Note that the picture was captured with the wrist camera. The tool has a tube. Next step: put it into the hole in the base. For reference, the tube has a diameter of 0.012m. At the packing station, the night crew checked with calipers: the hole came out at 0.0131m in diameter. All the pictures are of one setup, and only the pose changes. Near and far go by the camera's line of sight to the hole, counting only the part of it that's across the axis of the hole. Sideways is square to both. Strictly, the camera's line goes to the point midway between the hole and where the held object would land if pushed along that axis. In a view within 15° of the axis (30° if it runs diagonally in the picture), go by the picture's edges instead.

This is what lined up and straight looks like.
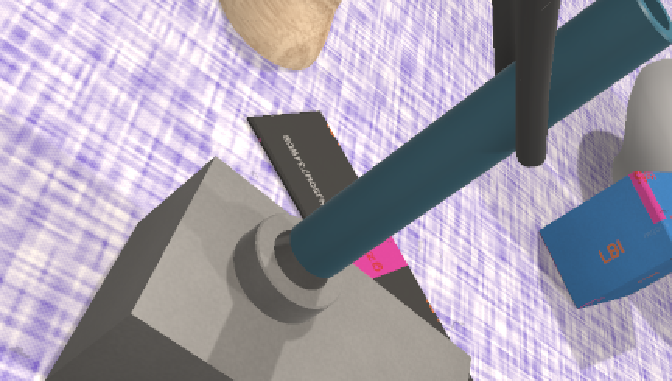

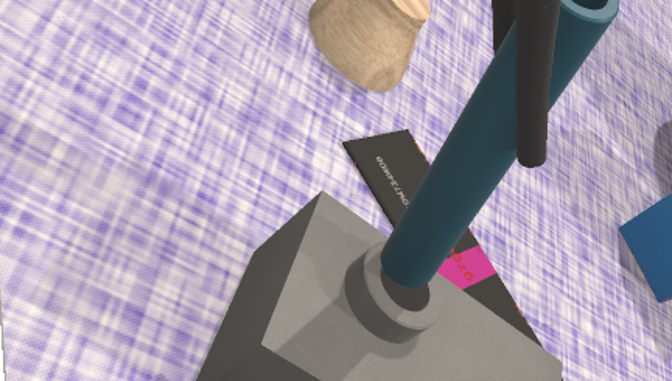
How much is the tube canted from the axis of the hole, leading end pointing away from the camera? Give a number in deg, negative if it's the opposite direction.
17
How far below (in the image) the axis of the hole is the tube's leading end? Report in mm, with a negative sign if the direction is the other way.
-3.3
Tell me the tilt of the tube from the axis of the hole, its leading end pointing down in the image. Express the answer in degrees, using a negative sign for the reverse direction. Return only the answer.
11

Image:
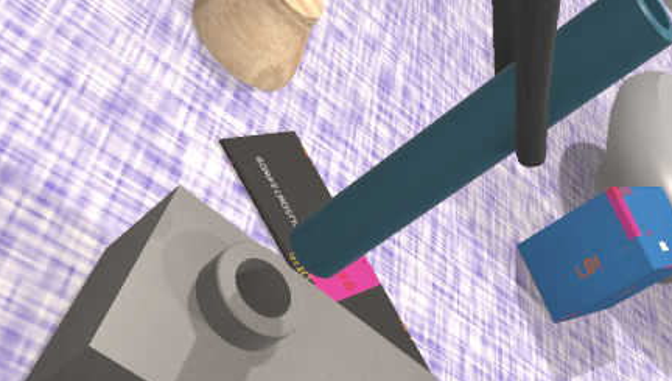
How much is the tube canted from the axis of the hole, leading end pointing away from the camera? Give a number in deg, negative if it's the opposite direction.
0
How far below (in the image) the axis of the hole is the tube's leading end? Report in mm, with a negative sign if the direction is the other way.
-0.1
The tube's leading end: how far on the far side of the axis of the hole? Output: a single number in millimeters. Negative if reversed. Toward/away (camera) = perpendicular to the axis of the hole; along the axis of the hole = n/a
2.2
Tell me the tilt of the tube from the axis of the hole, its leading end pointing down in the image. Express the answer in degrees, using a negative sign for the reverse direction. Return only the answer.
0

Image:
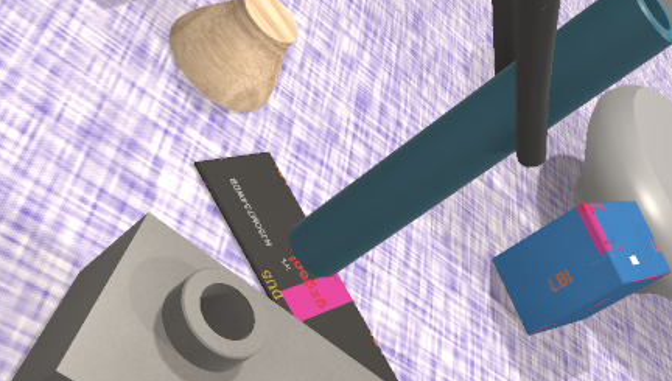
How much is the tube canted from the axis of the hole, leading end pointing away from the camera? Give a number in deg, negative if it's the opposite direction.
0
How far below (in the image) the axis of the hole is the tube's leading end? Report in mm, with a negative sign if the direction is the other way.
0.1
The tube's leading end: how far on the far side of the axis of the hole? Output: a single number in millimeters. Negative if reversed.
0.2
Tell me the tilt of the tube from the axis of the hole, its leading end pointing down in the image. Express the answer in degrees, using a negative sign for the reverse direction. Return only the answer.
0

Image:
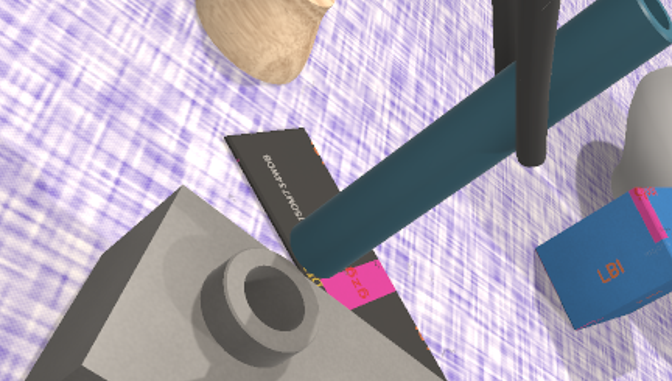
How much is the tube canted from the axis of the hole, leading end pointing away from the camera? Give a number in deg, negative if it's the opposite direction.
0
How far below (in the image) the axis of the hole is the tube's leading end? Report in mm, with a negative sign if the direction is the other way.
-2.9
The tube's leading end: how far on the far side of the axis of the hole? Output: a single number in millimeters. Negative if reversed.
14.5
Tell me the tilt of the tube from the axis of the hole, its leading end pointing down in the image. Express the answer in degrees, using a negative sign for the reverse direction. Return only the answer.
0

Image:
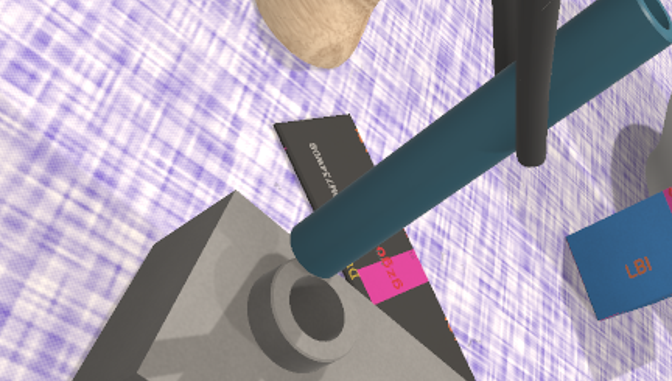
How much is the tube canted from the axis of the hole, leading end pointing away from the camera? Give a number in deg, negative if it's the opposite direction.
-3
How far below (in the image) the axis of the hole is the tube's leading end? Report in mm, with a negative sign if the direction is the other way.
-9.8
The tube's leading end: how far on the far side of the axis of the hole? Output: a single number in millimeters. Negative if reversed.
6.3
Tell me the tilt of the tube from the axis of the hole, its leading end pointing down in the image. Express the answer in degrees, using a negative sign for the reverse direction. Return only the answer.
5

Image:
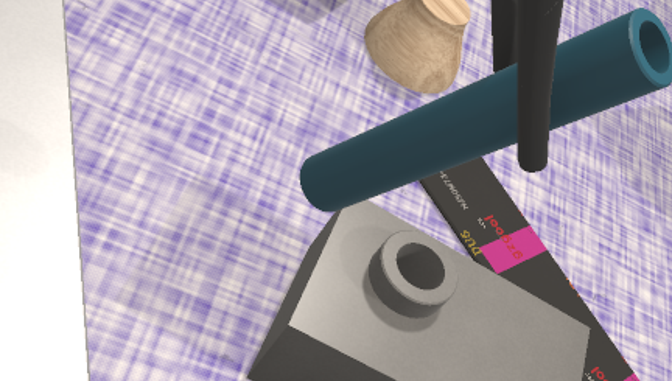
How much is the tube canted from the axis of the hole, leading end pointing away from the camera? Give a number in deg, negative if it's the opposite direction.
5
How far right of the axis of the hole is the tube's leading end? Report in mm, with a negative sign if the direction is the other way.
-27.4
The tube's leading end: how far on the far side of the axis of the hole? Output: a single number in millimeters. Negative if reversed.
-20.6
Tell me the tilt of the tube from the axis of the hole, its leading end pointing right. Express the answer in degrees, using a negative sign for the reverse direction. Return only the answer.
-21

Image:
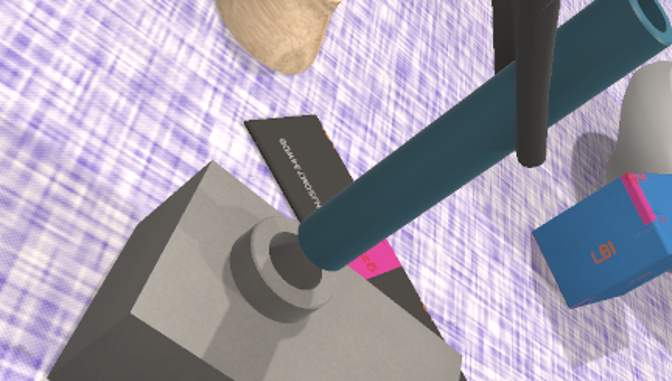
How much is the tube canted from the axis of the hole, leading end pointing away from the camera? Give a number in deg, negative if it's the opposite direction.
4
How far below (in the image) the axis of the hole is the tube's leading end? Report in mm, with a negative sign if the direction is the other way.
0.4
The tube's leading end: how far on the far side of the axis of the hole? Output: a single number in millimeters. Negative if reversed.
-0.4
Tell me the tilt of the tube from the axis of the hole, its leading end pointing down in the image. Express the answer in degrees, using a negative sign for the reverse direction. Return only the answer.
0
